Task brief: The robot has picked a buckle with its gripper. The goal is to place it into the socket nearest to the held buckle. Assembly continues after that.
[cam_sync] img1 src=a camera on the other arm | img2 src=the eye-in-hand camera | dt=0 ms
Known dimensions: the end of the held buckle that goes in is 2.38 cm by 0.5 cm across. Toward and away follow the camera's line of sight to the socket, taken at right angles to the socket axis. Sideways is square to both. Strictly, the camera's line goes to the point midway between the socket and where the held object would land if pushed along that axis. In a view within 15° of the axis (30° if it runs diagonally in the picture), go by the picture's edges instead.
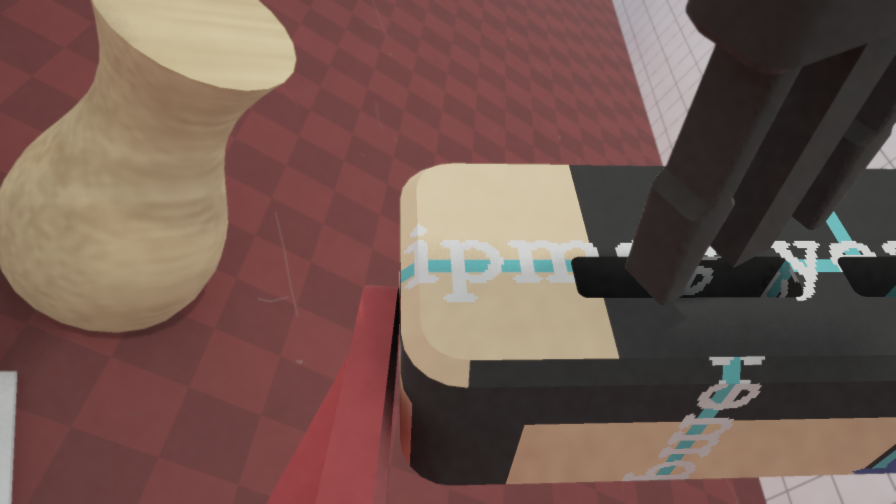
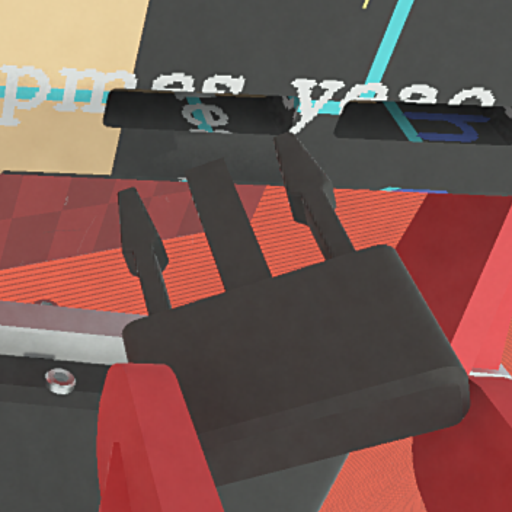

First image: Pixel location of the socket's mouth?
[686, 276]
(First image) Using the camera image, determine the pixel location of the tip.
[729, 243]
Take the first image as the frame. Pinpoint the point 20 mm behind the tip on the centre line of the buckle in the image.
[839, 49]
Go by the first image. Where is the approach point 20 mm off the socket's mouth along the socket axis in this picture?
[766, 125]
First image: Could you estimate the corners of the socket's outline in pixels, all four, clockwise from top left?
[569, 256], [786, 256], [807, 297], [578, 298]
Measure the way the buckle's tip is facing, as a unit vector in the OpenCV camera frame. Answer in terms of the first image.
[-0.06, 0.66, 0.75]
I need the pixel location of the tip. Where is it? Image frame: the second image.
[207, 177]
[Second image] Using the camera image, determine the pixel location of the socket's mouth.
[200, 112]
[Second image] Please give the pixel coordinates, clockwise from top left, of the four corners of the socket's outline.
[109, 87], [302, 96], [288, 135], [101, 127]
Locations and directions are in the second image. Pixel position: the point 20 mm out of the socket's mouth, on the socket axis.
[238, 205]
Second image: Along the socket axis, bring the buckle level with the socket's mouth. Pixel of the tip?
[191, 137]
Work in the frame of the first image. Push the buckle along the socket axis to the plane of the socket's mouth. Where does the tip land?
[694, 304]
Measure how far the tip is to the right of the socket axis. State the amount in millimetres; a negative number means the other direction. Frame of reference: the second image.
-2.1
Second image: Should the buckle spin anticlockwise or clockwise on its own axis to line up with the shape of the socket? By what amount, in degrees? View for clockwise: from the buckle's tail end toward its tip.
Clockwise, 27°
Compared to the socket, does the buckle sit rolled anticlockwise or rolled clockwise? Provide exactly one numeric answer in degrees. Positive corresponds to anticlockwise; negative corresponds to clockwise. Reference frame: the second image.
27
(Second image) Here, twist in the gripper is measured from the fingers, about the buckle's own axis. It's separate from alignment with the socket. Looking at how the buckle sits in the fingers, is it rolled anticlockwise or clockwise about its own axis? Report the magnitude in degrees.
Anticlockwise, 27°
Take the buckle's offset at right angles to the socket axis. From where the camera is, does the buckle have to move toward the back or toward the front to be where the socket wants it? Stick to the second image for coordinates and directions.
front
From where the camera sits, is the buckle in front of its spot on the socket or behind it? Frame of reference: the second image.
behind
